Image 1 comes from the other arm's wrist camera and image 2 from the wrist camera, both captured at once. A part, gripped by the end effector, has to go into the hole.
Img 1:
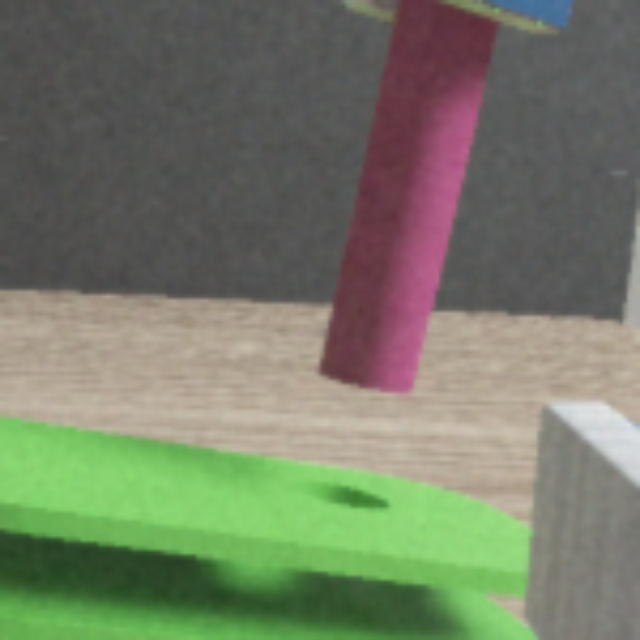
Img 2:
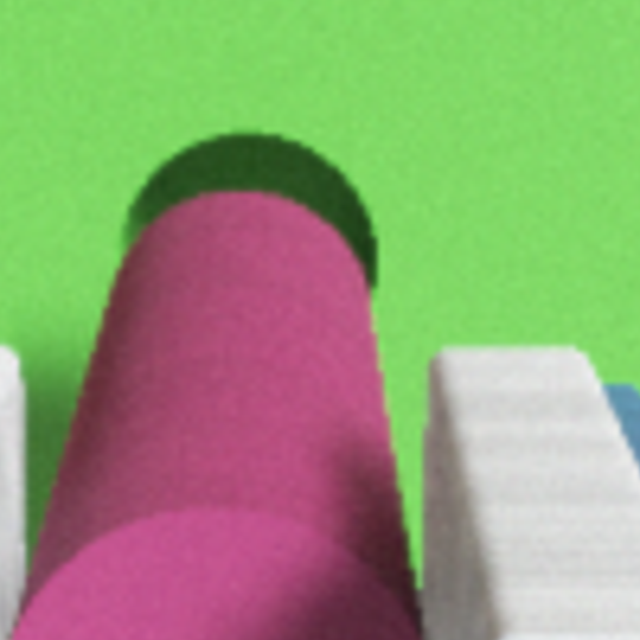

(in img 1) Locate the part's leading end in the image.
[364, 383]
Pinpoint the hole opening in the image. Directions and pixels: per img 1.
[341, 494]
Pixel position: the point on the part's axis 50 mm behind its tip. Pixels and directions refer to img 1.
[436, 67]
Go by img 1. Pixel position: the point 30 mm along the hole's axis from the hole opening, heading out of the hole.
[381, 317]
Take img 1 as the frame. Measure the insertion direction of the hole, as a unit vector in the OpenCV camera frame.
[-0.19, 0.96, 0.22]
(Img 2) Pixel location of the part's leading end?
[238, 324]
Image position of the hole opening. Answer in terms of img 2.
[247, 263]
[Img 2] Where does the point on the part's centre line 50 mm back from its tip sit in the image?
[224, 565]
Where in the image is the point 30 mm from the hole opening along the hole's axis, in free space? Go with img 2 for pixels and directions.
[241, 363]
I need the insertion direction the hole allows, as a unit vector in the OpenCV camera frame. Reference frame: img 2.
[0.02, -0.30, 0.95]
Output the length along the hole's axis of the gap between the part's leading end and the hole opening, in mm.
19 mm
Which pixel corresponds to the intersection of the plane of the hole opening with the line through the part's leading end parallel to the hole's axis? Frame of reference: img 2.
[242, 265]
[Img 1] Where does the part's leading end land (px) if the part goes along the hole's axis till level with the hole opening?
[339, 494]
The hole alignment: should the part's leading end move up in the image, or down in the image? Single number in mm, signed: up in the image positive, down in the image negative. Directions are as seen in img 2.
0
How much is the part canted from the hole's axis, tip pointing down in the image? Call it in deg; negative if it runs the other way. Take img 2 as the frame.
0
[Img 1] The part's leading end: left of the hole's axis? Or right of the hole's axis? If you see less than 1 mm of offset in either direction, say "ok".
ok
